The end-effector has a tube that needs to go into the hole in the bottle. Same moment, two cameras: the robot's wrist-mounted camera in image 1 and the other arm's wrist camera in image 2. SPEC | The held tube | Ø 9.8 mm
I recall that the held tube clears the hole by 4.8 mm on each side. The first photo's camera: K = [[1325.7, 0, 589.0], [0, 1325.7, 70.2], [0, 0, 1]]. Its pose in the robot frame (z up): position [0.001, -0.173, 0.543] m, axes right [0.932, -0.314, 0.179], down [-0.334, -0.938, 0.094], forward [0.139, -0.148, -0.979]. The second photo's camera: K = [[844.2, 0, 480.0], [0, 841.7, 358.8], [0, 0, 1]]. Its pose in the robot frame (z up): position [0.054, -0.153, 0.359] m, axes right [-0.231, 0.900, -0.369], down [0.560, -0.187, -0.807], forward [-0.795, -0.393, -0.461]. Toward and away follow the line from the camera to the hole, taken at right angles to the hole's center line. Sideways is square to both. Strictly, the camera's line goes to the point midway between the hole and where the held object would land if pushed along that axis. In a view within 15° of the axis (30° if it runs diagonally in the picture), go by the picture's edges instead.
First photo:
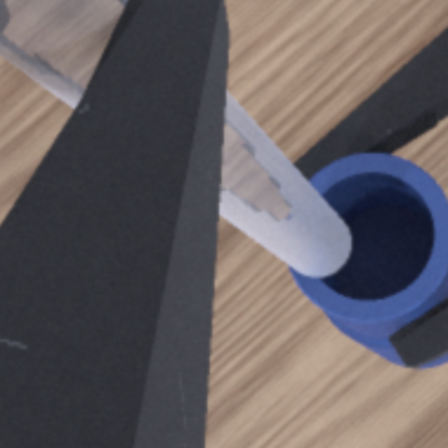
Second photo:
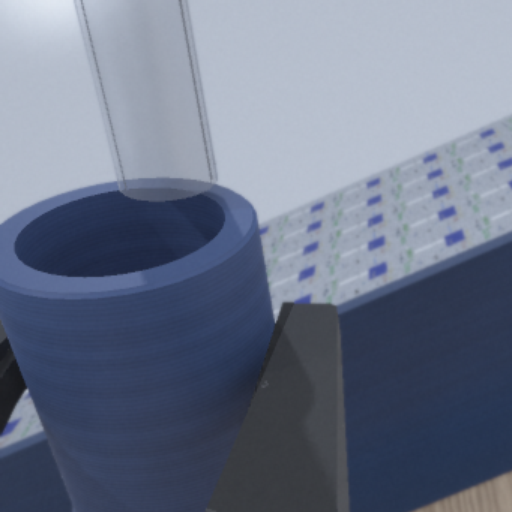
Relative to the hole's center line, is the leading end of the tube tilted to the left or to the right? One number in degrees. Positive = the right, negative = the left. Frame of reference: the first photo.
+1

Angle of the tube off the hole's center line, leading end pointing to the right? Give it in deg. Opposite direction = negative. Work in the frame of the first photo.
+1

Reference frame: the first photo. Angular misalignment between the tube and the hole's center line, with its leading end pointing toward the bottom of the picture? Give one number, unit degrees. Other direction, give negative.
0

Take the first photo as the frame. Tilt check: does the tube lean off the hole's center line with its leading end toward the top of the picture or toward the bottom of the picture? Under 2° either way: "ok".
ok

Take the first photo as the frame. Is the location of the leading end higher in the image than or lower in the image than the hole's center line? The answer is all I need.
lower

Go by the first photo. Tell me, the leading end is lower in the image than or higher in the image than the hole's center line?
lower

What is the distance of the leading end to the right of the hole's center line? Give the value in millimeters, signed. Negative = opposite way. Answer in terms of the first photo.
-7.3

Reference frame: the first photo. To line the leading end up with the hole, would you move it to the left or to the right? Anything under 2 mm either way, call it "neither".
right
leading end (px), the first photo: (318, 244)
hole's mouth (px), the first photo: (369, 235)
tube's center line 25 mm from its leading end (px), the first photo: (286, 215)
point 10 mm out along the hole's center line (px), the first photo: (362, 225)
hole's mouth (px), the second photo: (123, 228)
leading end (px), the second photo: (169, 181)
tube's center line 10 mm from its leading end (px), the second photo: (149, 84)
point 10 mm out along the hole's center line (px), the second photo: (96, 128)
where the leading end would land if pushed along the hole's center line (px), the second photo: (172, 198)
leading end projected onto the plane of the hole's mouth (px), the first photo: (320, 246)
